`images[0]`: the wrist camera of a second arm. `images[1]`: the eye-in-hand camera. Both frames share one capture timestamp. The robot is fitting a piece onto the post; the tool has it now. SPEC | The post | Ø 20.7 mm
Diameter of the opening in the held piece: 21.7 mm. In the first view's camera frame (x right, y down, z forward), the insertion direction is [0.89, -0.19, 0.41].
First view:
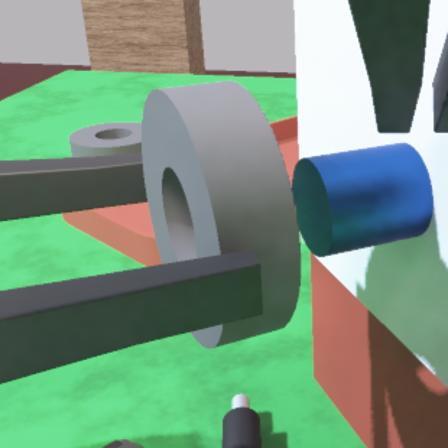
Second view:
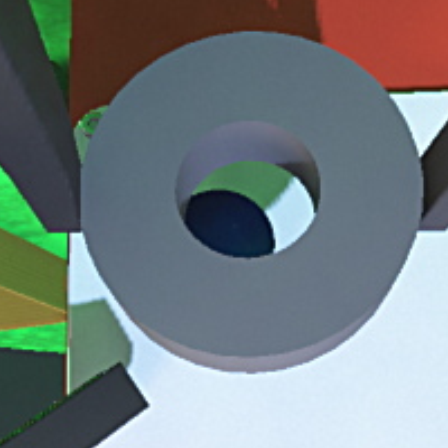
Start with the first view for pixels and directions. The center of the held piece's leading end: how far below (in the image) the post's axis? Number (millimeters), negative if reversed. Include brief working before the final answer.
Leading end at (248, 207), post at (311, 208)
Gap along the axis ≈ 11.5 mm
Pushed straight on, it lands at (300, 198)
Its miss has a component of 11.4 px toward the top of the picture
Scale that way ≈ 4.83 px/mm
Offset = 11.4 / 4.83 = 2.4 mm
Answer: -2.4
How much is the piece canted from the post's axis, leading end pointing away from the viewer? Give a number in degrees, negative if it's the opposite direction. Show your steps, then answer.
Leading end at (248, 207)
10 mm back along its center line: (201, 217)
If it were straight, that would be at (200, 216)
The difference has a component of 0.4 px toward the viewer
At about 1.14 px/mm, that's 0.4 / 1.14 = 0.4 mm
Its tail end leans asin(0.4 / 10) = 2° that way, so its leading end points away from the viewer
Answer: 2
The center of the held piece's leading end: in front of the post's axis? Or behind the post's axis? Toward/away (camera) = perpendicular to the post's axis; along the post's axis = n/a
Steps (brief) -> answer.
The first view: leading end at (248, 207), post at (311, 208)
The second view: leading end at (249, 221), post at (217, 243)
Let g be the gap along the axis, d the offset away from the first view's camera, and s the offset downward in the first view
s ≈ -2.4 mm
In the first view it looks 12.5 mm out along the axis: 0.93 g + 0.36 d = 12.5
In the second view it looks 5.4 mm across the axis (right is positive): 0.93 d - 0.38 s = 5.4
Solving: g = 11.6 mm, d = 4.8 mm
Answer: behind
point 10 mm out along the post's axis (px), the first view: (264, 216)
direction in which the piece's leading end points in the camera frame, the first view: [0.87, -0.21, 0.44]
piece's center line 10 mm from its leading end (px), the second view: (247, 199)
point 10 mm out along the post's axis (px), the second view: (216, 225)
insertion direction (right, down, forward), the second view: [0.06, 0.18, 0.98]
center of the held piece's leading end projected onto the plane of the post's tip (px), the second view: (247, 243)
